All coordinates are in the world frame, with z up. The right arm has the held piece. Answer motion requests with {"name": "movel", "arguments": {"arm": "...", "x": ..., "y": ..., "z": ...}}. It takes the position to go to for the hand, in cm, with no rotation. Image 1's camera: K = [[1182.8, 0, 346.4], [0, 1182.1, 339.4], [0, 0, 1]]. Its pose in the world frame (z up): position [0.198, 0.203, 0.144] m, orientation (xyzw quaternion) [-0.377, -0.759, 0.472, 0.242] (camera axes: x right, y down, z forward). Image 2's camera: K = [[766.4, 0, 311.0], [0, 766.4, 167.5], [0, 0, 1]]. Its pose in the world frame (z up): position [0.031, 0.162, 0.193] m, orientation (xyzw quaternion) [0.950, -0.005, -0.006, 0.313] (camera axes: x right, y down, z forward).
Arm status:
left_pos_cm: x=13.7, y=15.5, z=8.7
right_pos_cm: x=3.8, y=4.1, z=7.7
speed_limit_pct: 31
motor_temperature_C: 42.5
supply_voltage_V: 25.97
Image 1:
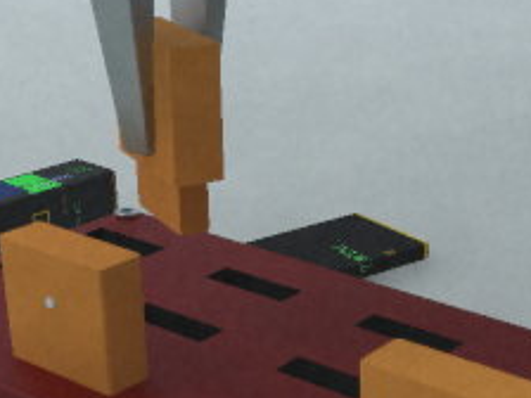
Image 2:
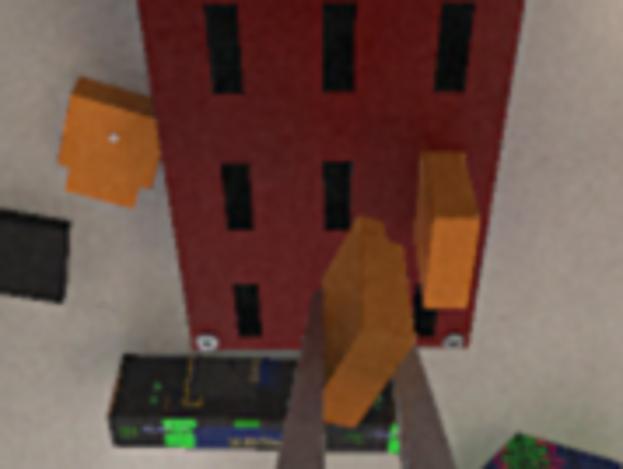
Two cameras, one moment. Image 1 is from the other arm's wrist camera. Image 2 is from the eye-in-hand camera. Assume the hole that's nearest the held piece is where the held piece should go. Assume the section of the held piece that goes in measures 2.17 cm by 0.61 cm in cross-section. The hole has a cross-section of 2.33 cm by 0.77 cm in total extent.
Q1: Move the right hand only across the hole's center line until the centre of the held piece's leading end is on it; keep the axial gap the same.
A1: {"name": "movel", "arguments": {"arm": "right", "x": 3.5, "y": 3.6, "z": 7.7}}
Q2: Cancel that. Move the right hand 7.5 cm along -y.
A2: {"name": "movel", "arguments": {"arm": "right", "x": 3.8, "y": -3.4, "z": 7.7}}
